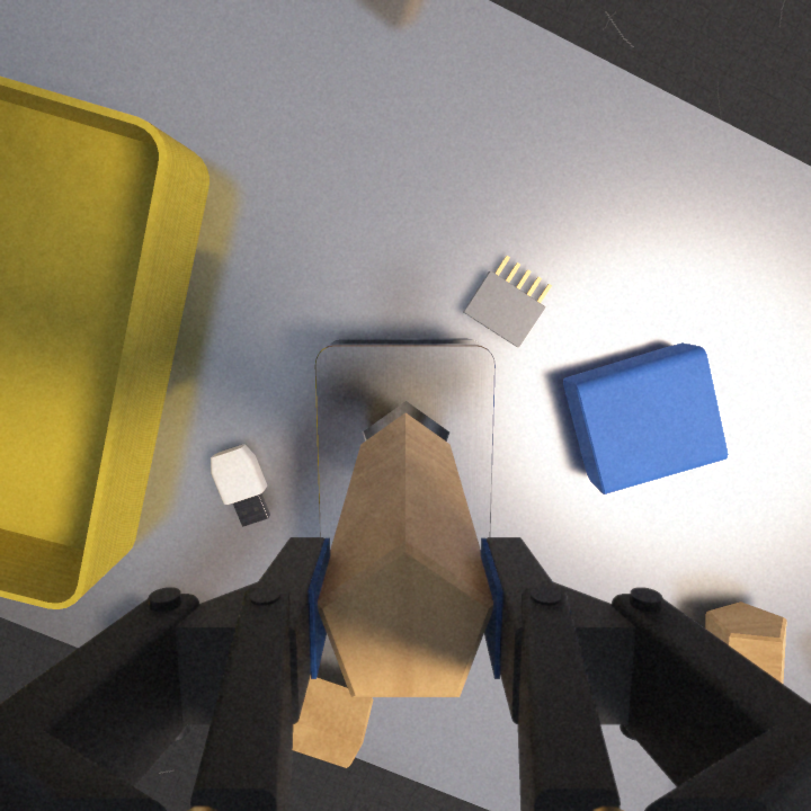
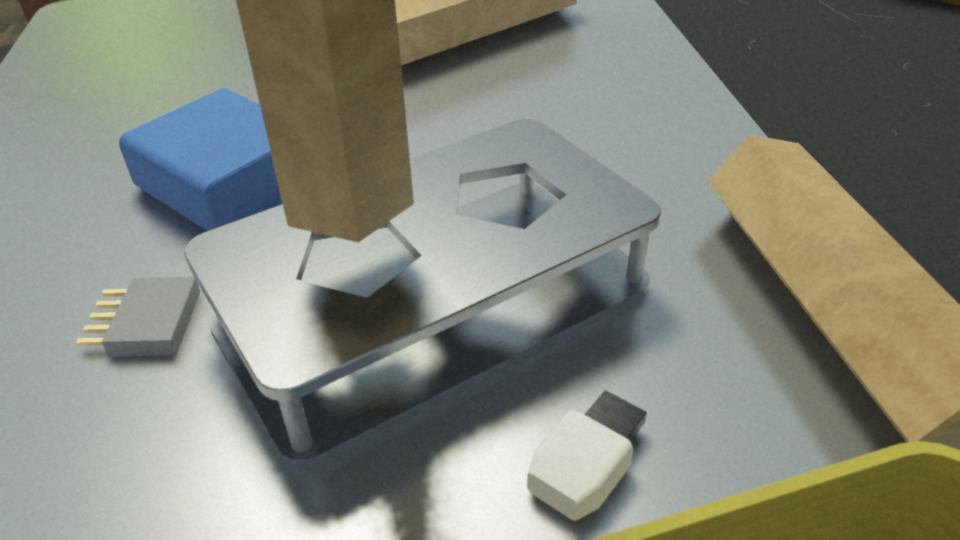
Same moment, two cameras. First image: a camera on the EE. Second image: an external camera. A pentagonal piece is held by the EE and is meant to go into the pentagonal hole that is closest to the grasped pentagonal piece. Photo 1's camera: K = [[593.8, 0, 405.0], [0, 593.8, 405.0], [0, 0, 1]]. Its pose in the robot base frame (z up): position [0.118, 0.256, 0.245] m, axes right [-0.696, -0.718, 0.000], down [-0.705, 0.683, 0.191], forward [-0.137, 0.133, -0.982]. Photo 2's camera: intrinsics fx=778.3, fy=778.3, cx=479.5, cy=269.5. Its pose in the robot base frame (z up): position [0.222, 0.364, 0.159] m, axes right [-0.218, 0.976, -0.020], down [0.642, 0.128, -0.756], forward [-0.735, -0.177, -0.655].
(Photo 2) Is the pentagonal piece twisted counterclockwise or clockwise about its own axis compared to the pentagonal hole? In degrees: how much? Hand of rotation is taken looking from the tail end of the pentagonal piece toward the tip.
0°
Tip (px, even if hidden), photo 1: (405,457)
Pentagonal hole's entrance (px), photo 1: (406,446)
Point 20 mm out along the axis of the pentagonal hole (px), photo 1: (406,461)
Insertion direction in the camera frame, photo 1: [0.00, -0.19, 0.98]
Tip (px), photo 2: (349,207)
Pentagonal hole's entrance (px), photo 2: (356,254)
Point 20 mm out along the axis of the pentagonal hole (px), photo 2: (346,191)
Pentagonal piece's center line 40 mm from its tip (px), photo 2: (325,56)
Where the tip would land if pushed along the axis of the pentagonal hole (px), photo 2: (357,255)
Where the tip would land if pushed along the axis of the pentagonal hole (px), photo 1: (405,445)
